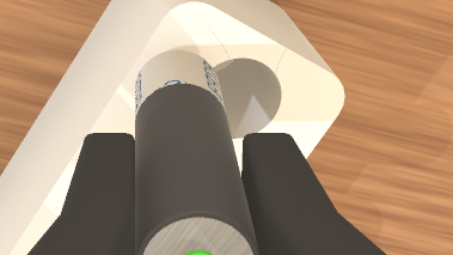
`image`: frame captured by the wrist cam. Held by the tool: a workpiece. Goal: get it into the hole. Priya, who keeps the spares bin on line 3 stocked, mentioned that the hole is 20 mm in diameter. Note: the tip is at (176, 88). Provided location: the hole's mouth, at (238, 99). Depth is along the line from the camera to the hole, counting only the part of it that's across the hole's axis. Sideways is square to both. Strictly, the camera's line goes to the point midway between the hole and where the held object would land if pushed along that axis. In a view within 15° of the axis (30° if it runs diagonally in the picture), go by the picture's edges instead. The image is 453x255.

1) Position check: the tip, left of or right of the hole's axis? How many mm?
Left, 11.4 mm
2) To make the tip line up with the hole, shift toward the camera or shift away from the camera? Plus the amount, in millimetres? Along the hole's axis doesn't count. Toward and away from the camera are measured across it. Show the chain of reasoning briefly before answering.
Tip at (176, 88), hole at (238, 99)
Gap along the axis ≈ 2.9 mm
Pushed straight in, it lands at (174, 83)
Its miss has a component of 40.2 px toward the camera
Scale that way ≈ 4.0 px/mm
Offset = 40.2 / 4.0 = 10.0 mm
=> Away, 10.0 mm
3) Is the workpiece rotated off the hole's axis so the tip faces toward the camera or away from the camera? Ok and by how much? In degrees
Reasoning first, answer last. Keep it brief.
If it were straight, the workpiece would be seen about 28° from end-on
It's seen about 23° from end-on
Its tail end leans 28 - 23 = 5° toward the camera, so its tip points away from the camera
=> Away, 5 degrees
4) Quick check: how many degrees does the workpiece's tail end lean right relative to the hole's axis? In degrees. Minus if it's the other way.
-5
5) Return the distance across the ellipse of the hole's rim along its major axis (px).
89 px
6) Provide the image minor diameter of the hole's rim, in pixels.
78 px
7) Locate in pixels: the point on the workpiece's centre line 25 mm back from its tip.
(183, 141)
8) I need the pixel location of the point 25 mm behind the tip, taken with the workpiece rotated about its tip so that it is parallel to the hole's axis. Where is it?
(198, 146)
